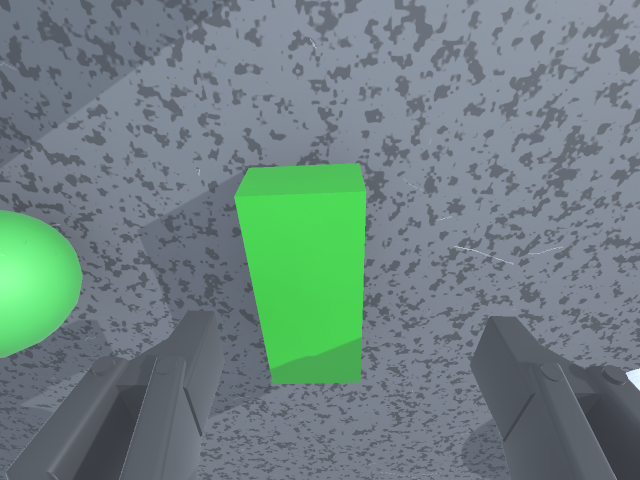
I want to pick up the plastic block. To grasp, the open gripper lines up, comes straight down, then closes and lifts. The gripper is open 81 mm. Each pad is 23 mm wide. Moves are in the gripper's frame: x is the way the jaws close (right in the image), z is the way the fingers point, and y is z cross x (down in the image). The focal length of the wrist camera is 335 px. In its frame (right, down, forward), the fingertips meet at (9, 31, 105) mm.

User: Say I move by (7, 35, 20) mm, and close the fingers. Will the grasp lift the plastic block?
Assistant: Yes

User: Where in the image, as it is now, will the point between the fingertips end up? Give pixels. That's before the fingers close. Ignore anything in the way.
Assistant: (357, 358)

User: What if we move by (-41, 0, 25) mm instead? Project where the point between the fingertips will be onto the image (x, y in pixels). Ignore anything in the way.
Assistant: (234, 284)

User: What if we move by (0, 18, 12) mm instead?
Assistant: (344, 346)
